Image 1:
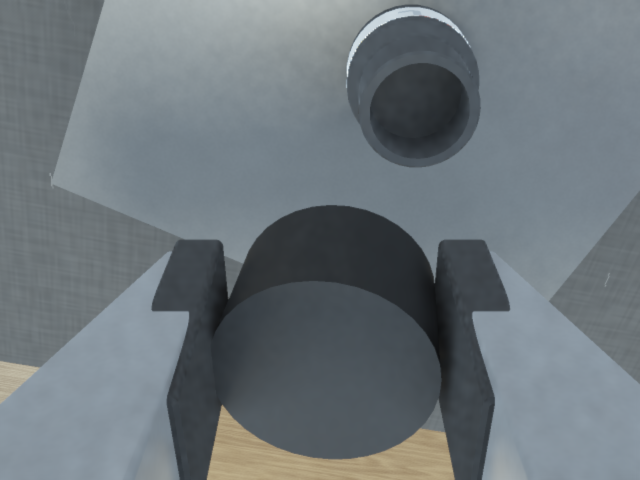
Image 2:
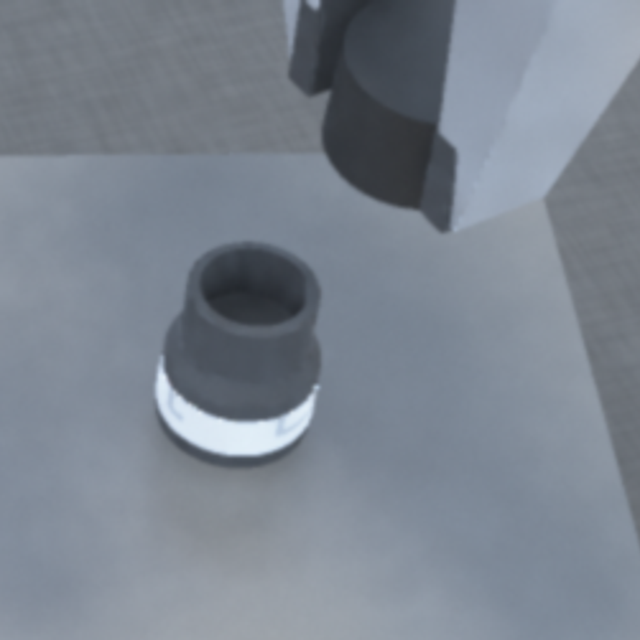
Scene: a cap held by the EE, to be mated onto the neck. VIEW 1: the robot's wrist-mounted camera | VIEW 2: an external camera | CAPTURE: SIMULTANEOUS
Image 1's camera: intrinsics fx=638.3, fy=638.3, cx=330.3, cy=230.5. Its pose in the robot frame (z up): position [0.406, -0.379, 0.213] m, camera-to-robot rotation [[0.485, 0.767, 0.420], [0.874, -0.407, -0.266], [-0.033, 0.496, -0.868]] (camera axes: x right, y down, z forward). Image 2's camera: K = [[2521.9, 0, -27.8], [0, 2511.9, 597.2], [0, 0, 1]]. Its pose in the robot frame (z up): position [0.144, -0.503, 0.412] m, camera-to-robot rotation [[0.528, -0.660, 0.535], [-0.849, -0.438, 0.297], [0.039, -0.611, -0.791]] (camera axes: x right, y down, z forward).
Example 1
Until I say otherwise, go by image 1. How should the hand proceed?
Swing the cap's rear end 4° right, pivoting on its leading end. Shift the cap 16.9 mm right and 13.0 mm to the near side. Then guide it straight on.
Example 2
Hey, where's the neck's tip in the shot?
(419, 112)
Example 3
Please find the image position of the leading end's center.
(337, 290)
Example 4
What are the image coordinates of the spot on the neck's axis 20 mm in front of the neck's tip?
(429, 152)
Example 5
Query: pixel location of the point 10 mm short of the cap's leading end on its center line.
(330, 330)
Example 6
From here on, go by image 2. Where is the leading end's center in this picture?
(410, 144)
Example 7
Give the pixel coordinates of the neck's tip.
(254, 286)
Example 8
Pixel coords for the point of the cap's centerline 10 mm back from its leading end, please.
(424, 101)
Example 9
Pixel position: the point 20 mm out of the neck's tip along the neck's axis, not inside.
(269, 205)
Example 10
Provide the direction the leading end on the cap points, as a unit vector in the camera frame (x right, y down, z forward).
[-0.07, 0.56, 0.83]
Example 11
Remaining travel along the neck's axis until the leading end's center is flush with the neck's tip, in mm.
40.2 mm
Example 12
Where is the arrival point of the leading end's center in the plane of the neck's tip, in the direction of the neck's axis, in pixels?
(371, 314)
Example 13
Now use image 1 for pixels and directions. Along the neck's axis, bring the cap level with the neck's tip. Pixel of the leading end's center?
(341, 179)
